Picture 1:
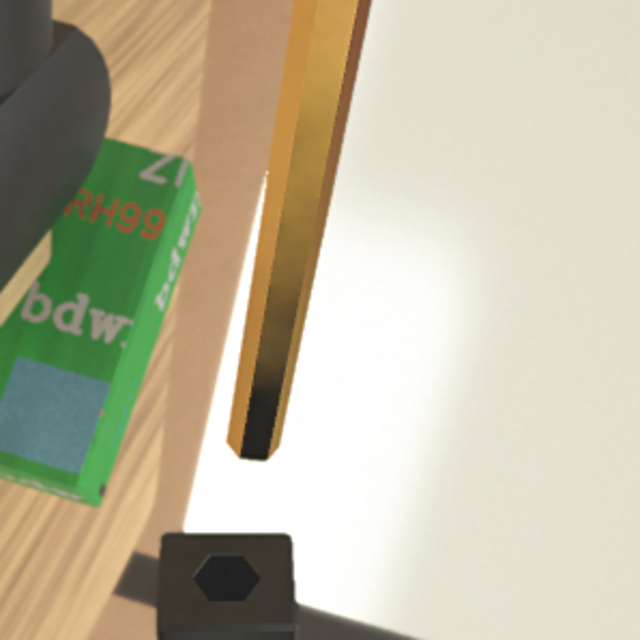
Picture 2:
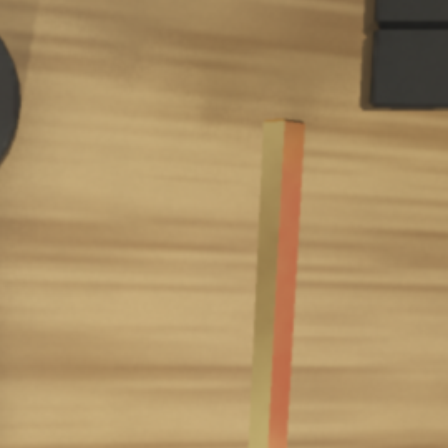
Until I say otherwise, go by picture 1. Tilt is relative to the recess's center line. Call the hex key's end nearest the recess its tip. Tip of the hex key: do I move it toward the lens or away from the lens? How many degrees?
Away from the lens, 2°

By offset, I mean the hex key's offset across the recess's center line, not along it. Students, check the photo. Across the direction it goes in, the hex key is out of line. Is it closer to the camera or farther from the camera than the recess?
Farther

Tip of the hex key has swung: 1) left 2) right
1

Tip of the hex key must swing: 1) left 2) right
2

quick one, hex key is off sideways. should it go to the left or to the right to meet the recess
to the left

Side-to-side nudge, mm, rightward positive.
-1.9 mm

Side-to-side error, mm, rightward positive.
1.9 mm
